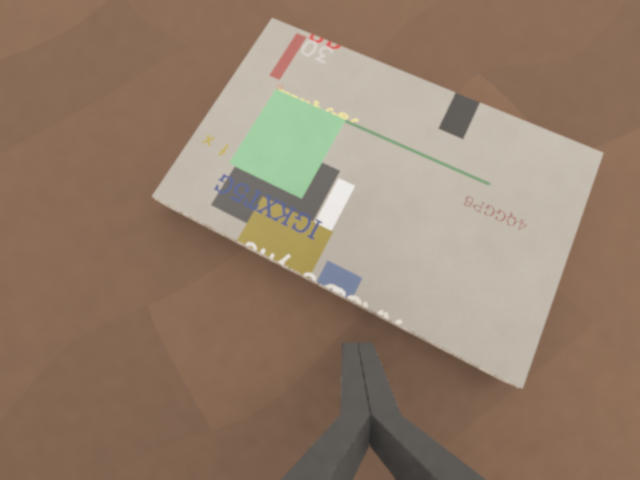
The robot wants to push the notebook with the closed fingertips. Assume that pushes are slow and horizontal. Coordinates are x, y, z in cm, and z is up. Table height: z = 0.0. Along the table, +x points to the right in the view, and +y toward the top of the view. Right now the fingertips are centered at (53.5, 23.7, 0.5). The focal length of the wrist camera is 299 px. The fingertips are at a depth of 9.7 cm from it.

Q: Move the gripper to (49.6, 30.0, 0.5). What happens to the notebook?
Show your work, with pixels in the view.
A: The push goes from (357, 355) to (248, 174).
In the view, it goes mostly up.
The center of mass is at (375, 181).
The push's line passes left of the center of mass.
Pushing up, left of the center of mass, turns it clockwise.
Answer: It slides, and turns clockwise by about 20° (seen from above).
